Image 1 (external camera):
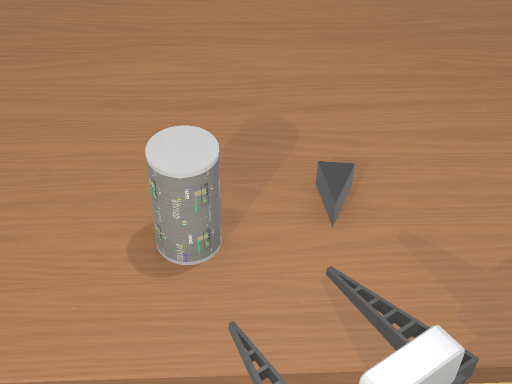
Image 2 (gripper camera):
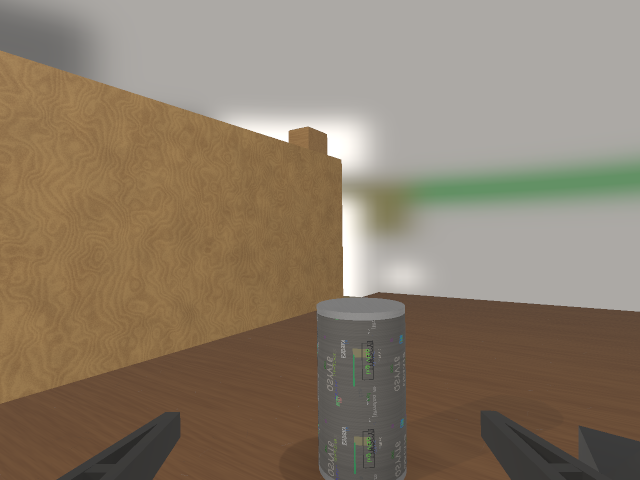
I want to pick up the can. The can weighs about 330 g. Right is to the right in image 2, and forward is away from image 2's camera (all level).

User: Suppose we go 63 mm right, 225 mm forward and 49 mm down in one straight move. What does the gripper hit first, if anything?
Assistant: The can
